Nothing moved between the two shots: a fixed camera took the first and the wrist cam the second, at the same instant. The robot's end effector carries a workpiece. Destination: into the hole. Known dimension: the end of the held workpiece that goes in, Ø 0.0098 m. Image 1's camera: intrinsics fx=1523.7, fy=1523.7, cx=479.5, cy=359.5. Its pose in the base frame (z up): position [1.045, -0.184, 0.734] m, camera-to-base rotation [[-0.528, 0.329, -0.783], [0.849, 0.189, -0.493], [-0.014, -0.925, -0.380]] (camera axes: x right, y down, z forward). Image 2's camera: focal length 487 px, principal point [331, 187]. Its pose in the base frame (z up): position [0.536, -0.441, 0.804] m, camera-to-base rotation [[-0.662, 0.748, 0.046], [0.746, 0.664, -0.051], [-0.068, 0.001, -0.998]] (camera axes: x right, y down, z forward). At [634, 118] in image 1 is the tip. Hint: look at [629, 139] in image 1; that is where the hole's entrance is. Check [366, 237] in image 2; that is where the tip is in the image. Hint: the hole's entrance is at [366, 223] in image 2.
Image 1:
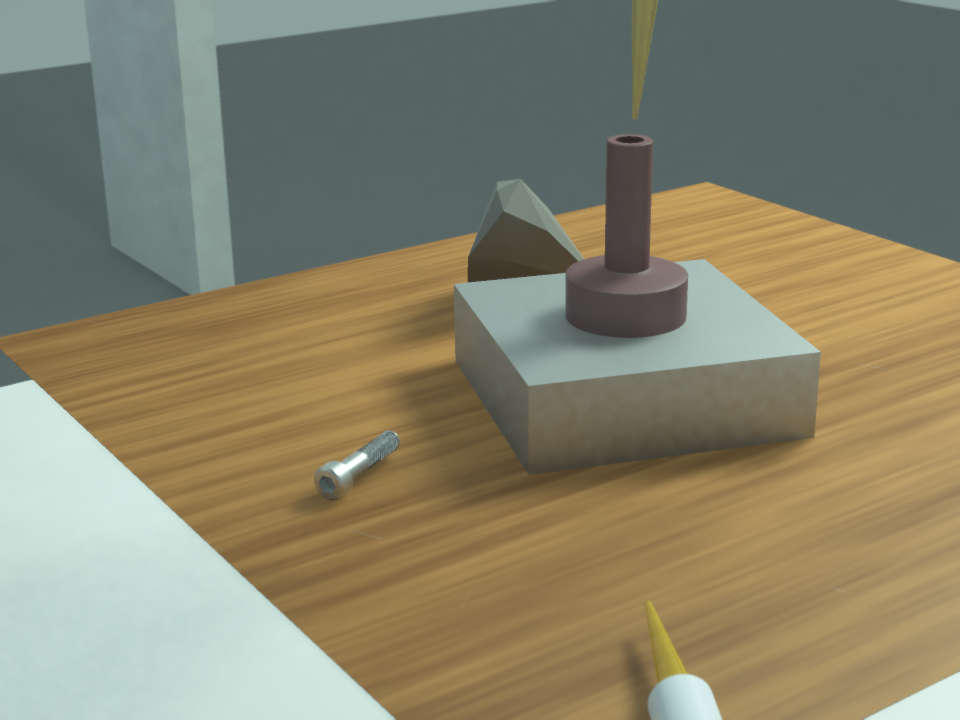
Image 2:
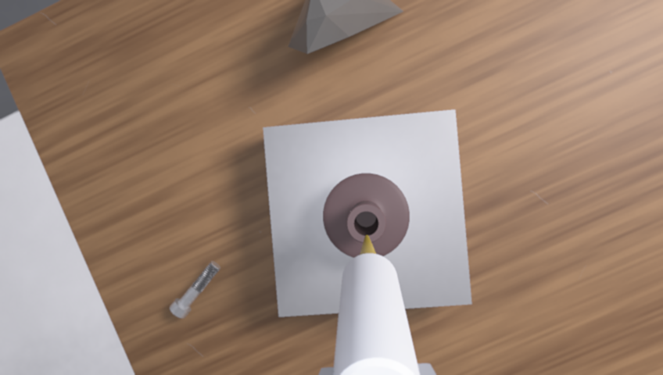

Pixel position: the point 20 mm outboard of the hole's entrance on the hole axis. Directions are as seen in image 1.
[631, 86]
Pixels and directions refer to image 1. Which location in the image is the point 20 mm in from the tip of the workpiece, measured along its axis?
[639, 66]
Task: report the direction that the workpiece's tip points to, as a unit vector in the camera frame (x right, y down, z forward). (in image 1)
[-0.03, 0.85, 0.52]
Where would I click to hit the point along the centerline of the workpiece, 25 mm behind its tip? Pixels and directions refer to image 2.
[368, 256]
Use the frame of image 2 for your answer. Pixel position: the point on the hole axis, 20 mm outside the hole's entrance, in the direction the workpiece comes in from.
[366, 227]
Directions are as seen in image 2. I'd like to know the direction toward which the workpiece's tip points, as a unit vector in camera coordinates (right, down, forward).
[0.05, -0.17, 0.98]
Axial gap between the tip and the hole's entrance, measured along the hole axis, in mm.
9 mm
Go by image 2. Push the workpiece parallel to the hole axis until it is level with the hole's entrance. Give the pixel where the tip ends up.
[366, 235]
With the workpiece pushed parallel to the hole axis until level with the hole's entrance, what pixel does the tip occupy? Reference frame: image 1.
[633, 142]
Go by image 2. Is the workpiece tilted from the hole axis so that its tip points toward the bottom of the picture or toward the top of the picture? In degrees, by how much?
10° up
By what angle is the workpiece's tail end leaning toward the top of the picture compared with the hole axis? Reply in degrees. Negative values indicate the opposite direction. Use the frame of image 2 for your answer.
-10
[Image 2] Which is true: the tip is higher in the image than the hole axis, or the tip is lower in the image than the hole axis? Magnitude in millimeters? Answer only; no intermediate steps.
5 mm lower
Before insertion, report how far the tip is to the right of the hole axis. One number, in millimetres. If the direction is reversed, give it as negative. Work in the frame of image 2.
0
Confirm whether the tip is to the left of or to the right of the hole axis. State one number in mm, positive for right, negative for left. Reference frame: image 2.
0
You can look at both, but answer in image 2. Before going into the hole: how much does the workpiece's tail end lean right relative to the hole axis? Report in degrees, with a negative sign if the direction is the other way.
1
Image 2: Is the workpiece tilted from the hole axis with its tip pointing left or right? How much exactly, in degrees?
1° left
